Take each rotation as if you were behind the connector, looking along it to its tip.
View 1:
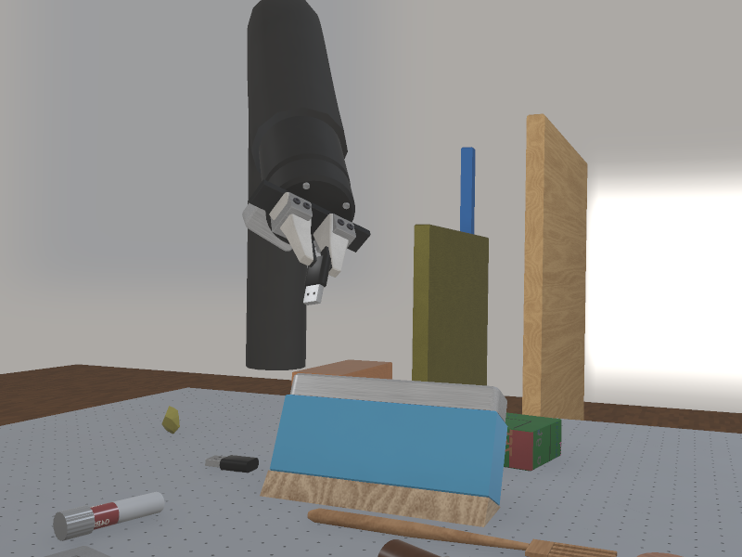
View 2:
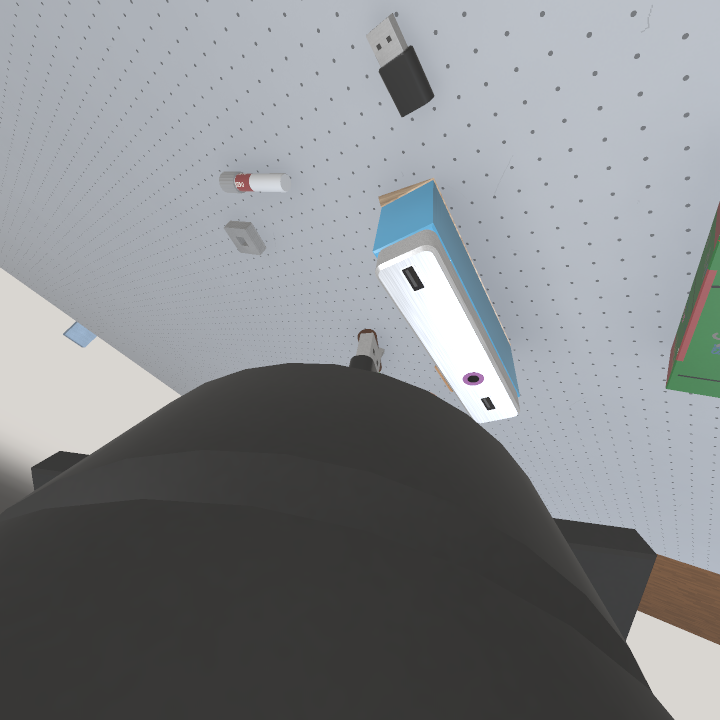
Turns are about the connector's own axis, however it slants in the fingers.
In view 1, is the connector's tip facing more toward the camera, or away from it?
Toward

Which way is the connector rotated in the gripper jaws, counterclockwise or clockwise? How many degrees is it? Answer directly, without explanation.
16° counterclockwise

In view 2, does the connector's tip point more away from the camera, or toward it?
Away

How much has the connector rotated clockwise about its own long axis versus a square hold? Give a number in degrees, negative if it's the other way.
-16
